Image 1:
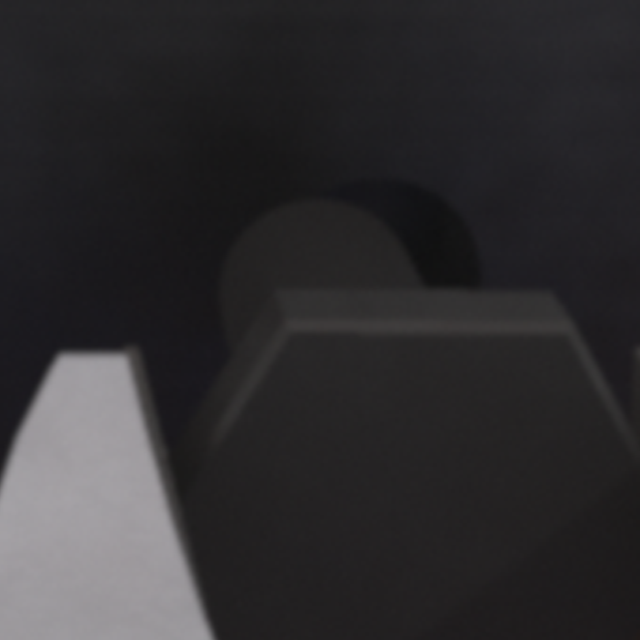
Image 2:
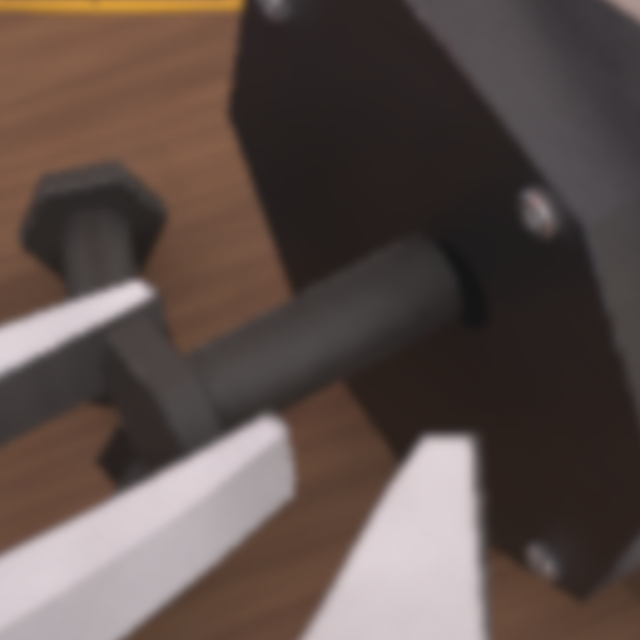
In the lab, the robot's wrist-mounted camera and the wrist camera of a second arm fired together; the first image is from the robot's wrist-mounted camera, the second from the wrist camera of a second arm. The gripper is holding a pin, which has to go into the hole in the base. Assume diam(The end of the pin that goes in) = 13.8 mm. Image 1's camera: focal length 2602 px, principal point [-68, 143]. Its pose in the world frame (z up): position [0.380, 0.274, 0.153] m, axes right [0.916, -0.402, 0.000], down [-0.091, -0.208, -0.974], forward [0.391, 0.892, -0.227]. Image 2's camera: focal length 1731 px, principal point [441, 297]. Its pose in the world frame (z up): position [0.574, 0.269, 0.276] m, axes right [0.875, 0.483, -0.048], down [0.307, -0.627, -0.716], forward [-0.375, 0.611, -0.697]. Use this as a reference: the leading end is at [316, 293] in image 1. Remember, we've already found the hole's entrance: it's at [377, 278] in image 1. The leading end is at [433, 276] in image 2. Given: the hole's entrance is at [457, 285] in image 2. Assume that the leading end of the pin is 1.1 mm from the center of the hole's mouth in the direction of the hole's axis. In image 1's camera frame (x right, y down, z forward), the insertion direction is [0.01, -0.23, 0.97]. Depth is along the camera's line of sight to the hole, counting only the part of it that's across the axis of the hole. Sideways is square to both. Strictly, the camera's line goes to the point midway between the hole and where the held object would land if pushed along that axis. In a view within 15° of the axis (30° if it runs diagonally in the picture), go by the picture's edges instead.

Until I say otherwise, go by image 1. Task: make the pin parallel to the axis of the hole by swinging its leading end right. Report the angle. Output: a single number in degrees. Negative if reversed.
-1

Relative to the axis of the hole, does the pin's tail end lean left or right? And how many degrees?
1° left
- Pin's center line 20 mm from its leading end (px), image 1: [352, 384]

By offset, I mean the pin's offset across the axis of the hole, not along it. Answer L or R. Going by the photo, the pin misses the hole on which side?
L

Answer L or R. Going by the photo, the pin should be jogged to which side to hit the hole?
R
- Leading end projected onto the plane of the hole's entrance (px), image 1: [314, 288]
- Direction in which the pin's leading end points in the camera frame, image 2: [0.81, -0.44, 0.39]
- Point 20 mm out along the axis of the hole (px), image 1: [425, 365]
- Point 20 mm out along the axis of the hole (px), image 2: [344, 348]
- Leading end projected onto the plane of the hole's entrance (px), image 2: [439, 273]

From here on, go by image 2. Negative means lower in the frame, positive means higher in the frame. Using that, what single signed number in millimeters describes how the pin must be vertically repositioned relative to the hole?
-2.9 mm

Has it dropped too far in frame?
No

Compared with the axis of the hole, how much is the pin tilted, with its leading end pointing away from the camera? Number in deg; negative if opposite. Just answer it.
-1
